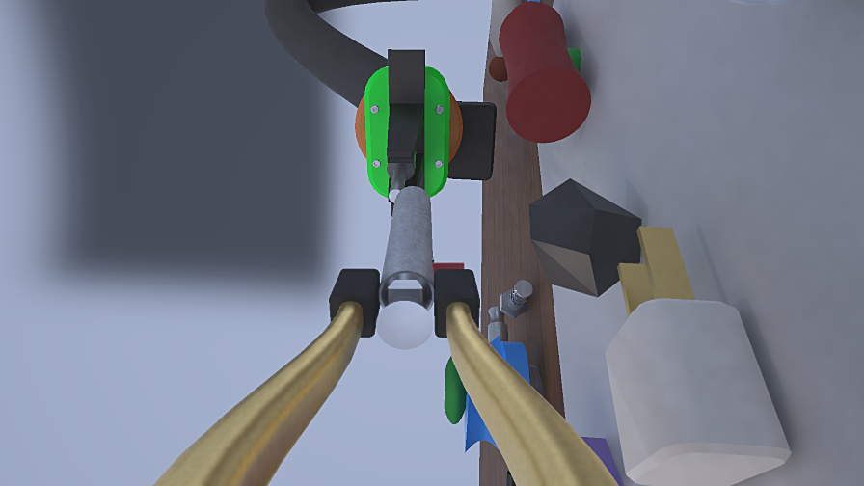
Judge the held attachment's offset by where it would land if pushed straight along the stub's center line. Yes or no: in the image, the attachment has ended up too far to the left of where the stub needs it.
No

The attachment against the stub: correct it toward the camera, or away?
away

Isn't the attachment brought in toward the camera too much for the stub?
Yes

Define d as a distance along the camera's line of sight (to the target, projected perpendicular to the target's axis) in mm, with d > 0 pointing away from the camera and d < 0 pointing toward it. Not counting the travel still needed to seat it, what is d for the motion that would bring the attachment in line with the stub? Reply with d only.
2
